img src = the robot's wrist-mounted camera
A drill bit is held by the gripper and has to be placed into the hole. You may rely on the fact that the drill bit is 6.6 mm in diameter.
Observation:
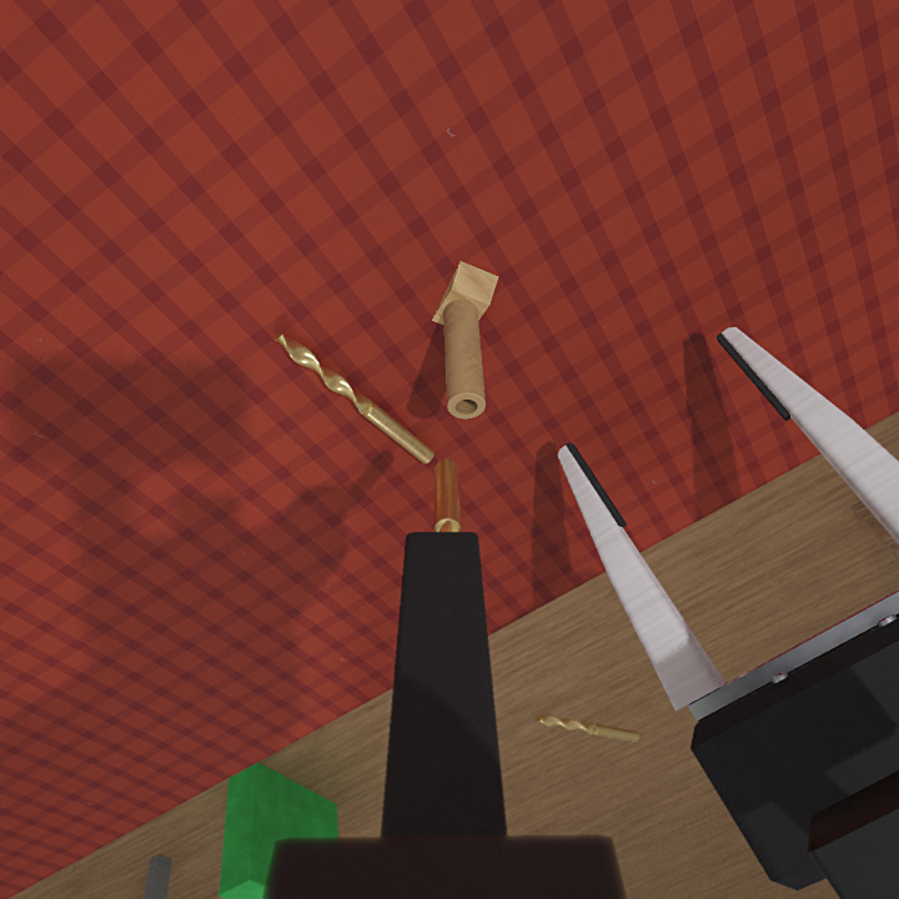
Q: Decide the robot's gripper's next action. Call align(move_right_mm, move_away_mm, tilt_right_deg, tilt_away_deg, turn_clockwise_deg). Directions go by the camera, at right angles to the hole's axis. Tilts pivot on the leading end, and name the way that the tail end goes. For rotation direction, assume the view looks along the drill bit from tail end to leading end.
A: align(7.1, 0.0, 0, 27, 0)
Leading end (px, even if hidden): (446, 467)
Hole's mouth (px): (466, 406)
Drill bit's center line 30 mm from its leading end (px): (447, 520)
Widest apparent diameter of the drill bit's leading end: 18 px
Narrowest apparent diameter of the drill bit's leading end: 16 px
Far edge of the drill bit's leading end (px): (446, 475)
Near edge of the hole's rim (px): (466, 399)
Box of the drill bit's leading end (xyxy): [437, 460, 455, 475]
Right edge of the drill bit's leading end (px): (455, 467)
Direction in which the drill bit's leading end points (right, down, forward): [-0.01, -0.42, 0.91]
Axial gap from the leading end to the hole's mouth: 2.35 cm
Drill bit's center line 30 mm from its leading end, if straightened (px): (449, 558)
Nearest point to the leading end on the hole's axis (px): (470, 466)
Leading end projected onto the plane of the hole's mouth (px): (444, 408)
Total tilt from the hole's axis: 27 degrees
